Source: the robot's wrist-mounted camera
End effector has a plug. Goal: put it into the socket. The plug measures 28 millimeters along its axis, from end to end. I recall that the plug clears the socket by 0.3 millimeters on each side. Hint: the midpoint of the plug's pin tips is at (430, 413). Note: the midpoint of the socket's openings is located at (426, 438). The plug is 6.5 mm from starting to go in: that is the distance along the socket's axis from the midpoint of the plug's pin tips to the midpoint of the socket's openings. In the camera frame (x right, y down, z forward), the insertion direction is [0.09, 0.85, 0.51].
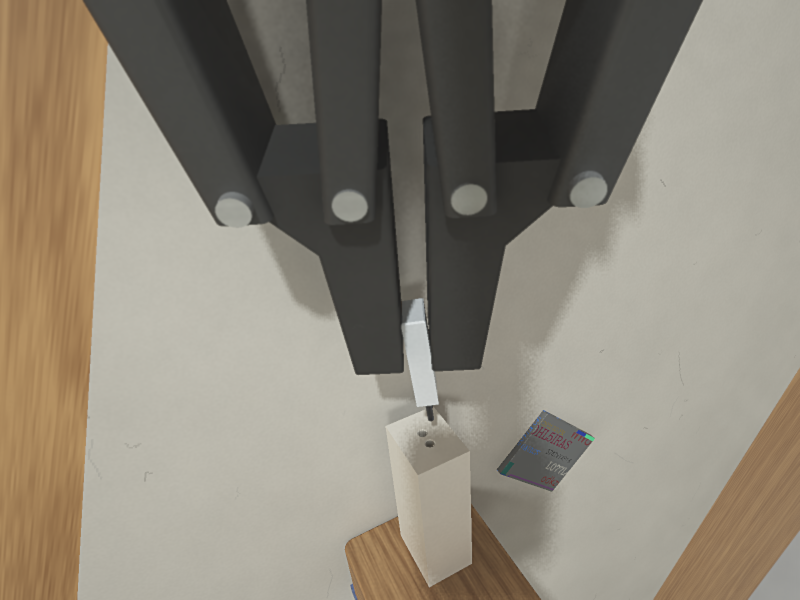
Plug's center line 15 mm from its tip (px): (421, 361)
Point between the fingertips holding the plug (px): (416, 342)
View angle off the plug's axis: 44°
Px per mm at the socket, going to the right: 4.5
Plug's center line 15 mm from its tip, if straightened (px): (426, 358)
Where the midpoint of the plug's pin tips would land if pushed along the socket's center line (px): (432, 434)

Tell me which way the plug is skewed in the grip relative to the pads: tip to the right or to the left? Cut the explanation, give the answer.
Right

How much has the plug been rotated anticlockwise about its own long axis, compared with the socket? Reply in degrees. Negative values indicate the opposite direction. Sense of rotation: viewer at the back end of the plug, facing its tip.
-26

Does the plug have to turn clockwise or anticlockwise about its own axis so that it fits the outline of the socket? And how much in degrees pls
26° anticlockwise

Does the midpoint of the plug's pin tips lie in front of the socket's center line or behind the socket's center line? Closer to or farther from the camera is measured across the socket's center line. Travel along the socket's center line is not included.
Behind

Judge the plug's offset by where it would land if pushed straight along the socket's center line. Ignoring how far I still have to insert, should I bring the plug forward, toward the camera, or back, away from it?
I should bring it forward.

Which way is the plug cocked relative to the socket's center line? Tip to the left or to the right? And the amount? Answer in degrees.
4° right

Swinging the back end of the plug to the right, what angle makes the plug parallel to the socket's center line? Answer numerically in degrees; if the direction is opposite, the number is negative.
4

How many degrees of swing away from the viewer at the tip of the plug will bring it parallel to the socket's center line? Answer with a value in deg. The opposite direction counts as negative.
-3

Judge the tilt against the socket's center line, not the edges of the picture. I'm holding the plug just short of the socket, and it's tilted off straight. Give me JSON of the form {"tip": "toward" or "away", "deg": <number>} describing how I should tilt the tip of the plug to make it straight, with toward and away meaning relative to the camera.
{"tip": "toward", "deg": 3}
